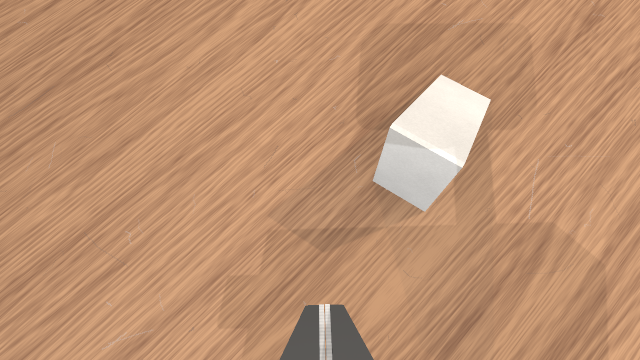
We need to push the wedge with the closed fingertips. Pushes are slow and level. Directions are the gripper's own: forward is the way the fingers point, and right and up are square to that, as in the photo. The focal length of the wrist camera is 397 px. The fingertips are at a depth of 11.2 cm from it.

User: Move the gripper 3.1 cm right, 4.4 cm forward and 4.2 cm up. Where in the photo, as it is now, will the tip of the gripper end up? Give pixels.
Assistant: (411, 116)

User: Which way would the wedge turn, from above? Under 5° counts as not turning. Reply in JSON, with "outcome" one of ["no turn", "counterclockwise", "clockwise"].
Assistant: {"outcome": "clockwise"}

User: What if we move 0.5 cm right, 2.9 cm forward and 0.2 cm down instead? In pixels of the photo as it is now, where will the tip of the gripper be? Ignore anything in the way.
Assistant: (336, 252)

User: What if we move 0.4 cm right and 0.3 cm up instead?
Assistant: (336, 300)

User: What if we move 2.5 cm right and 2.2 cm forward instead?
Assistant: (397, 259)

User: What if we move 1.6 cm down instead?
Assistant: (325, 350)
